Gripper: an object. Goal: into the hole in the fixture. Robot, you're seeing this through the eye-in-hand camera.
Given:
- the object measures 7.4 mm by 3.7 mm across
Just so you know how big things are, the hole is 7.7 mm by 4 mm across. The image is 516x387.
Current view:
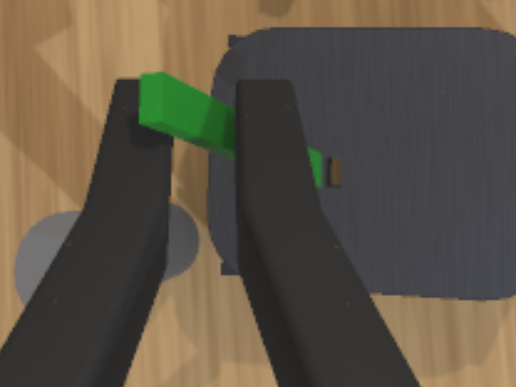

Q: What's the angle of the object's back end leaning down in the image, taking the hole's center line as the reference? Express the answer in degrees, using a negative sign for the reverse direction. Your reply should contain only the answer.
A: -8
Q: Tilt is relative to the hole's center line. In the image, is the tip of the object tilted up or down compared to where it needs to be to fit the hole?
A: down
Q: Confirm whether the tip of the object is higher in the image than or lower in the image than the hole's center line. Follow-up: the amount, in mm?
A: 1 mm higher
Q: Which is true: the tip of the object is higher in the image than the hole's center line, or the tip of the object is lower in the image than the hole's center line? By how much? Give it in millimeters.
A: 1 mm higher
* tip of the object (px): (313, 170)
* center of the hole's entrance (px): (333, 172)
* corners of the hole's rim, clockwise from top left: (325, 157), (341, 157), (341, 187), (325, 187)
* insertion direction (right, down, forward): [0.20, 0.13, 0.97]
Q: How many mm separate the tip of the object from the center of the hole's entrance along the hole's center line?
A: Can't tell exactly from nearly end-on: about 19 to 44 mm. A side view would settle it.
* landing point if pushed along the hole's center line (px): (326, 169)
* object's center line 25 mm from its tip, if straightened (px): (301, 171)
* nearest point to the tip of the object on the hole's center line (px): (322, 174)
